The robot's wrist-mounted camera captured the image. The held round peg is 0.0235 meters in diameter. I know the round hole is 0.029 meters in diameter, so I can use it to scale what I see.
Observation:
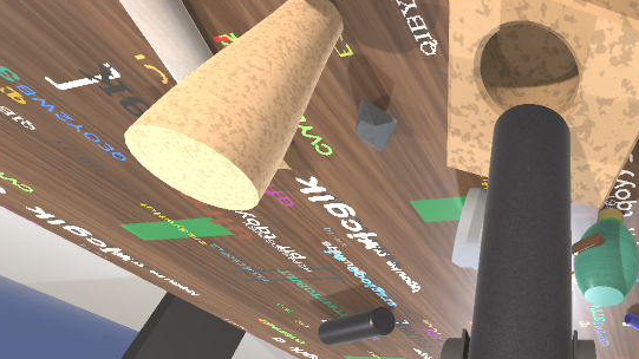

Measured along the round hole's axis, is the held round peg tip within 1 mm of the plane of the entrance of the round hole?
No

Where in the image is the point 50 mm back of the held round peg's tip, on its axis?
(525, 275)

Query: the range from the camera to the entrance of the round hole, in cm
13.5 cm

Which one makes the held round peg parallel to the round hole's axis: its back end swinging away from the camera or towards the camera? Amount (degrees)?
0°

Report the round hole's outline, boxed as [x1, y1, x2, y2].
[478, 27, 578, 124]

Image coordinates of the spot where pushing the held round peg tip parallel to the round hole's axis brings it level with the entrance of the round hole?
(535, 119)

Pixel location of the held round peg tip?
(532, 134)

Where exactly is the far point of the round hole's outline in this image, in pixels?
(519, 121)

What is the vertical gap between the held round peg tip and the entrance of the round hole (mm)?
7.4 mm

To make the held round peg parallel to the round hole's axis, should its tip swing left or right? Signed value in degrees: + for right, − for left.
+7

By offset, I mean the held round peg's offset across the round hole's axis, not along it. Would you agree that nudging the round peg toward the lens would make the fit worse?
No

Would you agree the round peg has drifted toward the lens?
No

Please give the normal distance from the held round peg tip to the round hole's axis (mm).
12.6 mm
